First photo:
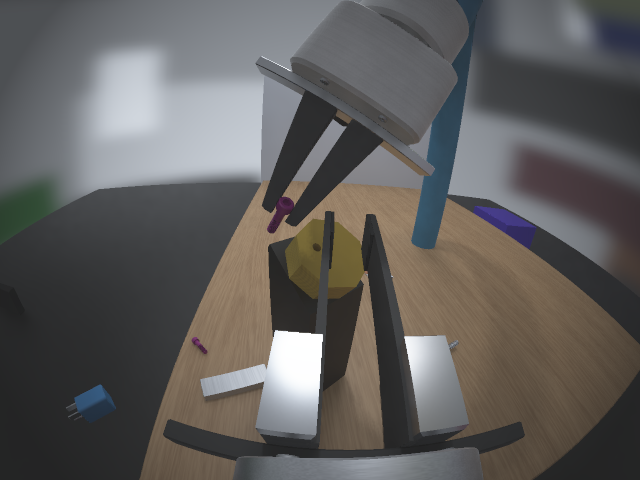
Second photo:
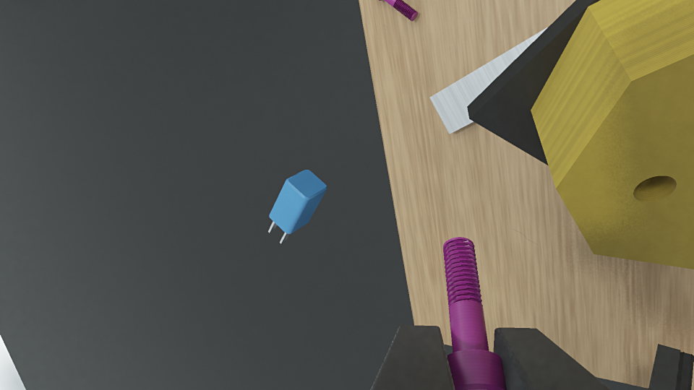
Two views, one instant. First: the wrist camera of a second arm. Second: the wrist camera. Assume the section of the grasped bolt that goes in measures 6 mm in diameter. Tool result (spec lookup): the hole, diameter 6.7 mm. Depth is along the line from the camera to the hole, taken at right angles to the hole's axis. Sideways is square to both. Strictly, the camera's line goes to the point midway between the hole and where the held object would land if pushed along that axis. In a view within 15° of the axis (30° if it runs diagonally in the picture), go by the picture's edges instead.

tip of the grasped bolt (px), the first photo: [271, 229]
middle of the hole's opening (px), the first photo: [316, 247]
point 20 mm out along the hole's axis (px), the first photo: [330, 231]
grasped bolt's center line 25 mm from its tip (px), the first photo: [284, 206]
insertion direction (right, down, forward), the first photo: [-0.46, 0.52, 0.72]
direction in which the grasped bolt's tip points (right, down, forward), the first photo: [-0.45, 0.50, 0.74]
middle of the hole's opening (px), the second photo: [654, 189]
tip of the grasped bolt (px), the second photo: [458, 245]
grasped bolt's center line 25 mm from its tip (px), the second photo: [473, 374]
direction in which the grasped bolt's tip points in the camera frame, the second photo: [0.06, -0.75, 0.66]
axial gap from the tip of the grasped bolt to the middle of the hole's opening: 4.0 mm
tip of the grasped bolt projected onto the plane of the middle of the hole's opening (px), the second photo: [456, 229]
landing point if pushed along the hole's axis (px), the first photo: [269, 233]
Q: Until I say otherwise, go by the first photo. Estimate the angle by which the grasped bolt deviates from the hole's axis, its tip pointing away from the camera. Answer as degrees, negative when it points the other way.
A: 1
